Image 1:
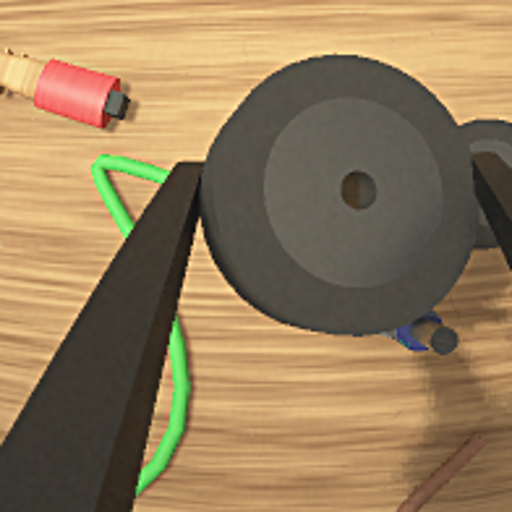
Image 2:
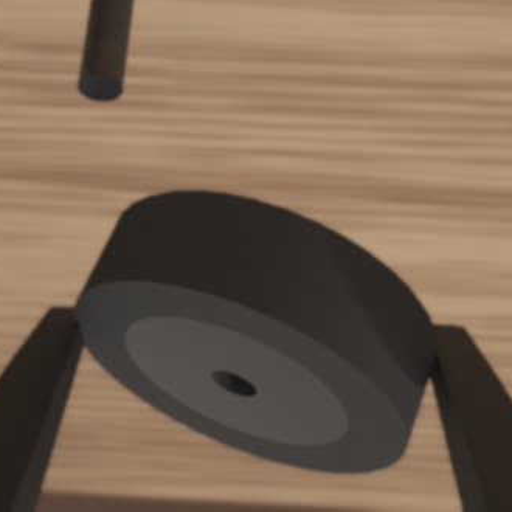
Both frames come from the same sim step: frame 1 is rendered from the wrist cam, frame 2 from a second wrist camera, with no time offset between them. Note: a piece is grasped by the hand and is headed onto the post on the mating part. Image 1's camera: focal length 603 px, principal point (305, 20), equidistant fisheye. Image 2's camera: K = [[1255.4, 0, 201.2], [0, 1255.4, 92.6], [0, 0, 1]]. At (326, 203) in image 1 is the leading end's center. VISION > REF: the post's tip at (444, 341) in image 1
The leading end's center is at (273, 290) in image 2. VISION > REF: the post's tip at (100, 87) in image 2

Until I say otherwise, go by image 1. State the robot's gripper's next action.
Tilt the piece's back end 18.7 degrees to the left and 2.0 degrees toward the bottom of the picture, pivoting on its leading end. Shift the piece 21 mm to the right and 25 mm toward the bottom of the picture. Then guide it straight on.
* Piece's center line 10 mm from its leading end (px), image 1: (350, 193)
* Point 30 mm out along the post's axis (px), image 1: (494, 364)
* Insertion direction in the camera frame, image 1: [0.00, 0.40, 0.92]
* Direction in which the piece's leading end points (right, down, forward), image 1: [-0.32, 0.41, 0.85]
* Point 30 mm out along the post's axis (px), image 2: (66, 327)
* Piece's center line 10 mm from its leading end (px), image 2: (243, 360)
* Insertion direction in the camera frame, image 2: [0.06, -0.79, 0.61]
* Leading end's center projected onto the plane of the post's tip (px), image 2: (275, 217)
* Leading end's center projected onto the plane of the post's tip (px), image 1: (324, 209)
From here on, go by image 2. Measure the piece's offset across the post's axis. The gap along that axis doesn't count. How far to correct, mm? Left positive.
22 mm
